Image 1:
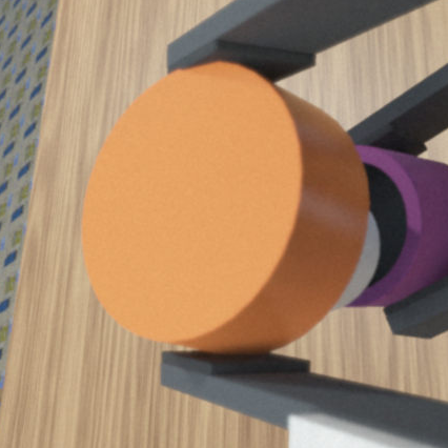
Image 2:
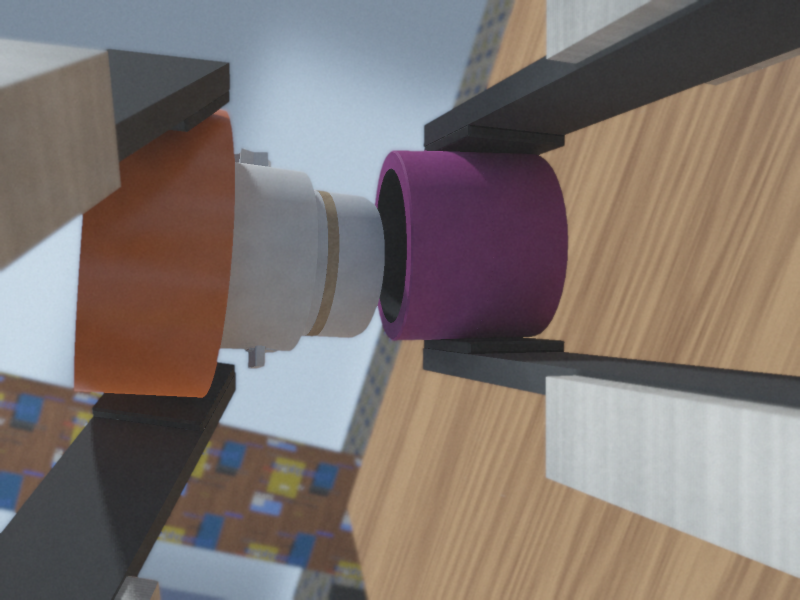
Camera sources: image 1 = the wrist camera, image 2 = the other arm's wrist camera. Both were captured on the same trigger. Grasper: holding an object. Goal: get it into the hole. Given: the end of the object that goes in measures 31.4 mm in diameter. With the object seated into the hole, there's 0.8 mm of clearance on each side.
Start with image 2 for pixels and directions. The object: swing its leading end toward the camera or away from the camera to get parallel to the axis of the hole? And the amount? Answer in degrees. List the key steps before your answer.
If it were straight, the object would be seen about 81° from end-on
It's seen about 71° from end-on
Its back end leans 81 - 71 = 10° toward the camera, so its leading end points away from the camera
So: Toward, 10°
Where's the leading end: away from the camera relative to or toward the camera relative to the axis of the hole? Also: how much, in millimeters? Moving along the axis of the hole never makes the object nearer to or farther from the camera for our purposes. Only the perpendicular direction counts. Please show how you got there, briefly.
Image 2: leading end at (360, 267), hole at (389, 246)
Image 1: leading end at (323, 252), hole at (347, 226)
Let g be the gap along the axis, d the offset away from image 2's camera, and s the offset downward in image 2
s ≈ 4.7 mm
In image 2 it looks 6.5 mm out along the axis: 0.98 g + 0.2 d = 6.5
In image 1 it looks 5.1 mm out along the axis: 0.58 g + 0.69 d - 0.43 s = 5.1
Solving: g = 5.5 mm, d = 5.7 mm
So: Away, 5.7 mm
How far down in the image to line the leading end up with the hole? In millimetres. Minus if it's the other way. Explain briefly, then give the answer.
Leading end at (360, 267), hole at (389, 246)
Gap along the axis ≈ 5.4 mm
Pushed straight in, it lands at (384, 267)
Its miss has a component of 21.3 px down in the image
Scale that way ≈ 4.57 px/mm
Offset = 21.3 / 4.57 = 4.7 mm
So: -4.7
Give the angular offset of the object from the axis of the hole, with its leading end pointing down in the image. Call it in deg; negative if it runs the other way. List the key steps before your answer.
Leading end at (360, 267)
50 mm back along its center line: (118, 246)
If it were straight, that would be at (121, 269)
The difference has a component of 23.2 px up in the image
At about 4.99 px/mm, that's 23.2 / 4.99 = 4.6 mm
Its back end leans asin(4.6 / 50) = 5° that way, so its leading end points down in the image
So: 5
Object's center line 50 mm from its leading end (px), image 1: (196, 206)
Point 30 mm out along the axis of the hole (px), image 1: (268, 219)
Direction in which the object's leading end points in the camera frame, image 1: [0.70, 0.17, 0.70]
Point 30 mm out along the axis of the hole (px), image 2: (246, 246)
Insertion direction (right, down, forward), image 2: [0.98, -0.02, 0.22]
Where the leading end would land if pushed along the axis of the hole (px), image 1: (336, 253)
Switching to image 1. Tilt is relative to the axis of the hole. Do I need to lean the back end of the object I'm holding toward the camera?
No.
